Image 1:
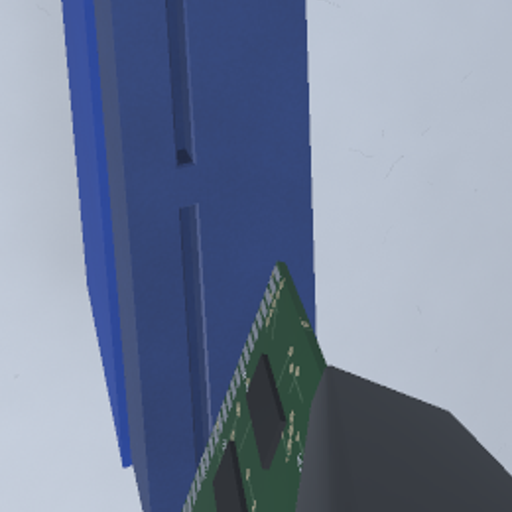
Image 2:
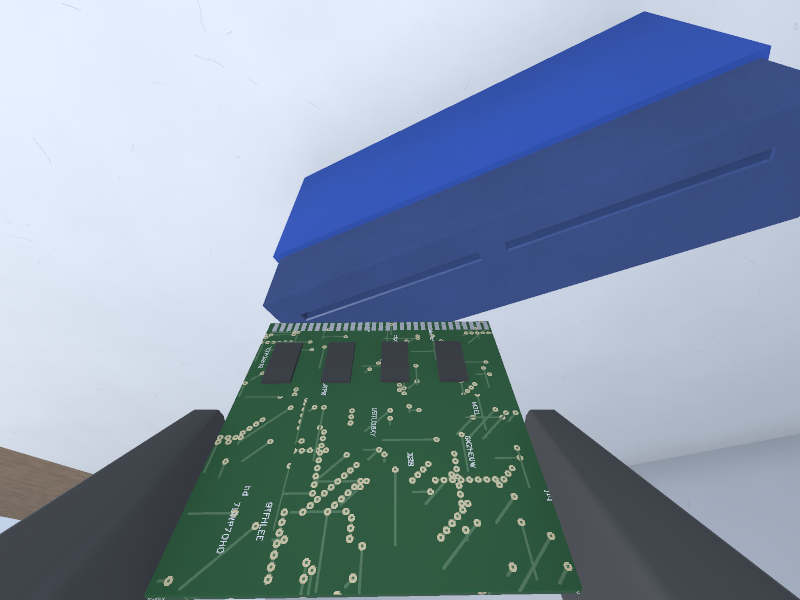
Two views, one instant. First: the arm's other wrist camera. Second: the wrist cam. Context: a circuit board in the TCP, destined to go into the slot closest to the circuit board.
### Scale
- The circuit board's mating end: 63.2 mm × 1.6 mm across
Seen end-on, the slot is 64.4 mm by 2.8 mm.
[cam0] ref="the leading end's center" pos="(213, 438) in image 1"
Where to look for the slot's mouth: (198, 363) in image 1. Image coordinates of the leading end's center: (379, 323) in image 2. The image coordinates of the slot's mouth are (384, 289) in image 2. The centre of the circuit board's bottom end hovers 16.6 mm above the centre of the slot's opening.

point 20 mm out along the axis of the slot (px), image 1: (231, 451)
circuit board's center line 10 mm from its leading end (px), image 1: (221, 490)
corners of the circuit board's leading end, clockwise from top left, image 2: (274, 322), (484, 320), (483, 325), (275, 326)
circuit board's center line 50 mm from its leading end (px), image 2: (370, 498)
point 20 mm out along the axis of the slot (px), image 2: (382, 336)
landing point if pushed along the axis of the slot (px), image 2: (381, 285)
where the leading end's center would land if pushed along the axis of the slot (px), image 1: (188, 367)
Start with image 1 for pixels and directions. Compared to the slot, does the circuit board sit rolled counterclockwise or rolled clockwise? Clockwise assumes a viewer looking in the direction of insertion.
clockwise
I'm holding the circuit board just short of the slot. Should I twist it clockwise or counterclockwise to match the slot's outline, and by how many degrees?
Counterclockwise, 25 degrees.
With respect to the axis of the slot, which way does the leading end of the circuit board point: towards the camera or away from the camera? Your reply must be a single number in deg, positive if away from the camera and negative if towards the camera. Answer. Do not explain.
7
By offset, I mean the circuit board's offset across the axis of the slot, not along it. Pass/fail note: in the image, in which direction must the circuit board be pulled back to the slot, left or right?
Right
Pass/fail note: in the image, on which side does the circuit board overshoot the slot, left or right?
Left
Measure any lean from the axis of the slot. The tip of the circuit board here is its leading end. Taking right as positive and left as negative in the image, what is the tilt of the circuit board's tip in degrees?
8°
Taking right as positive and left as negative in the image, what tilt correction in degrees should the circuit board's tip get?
-8°
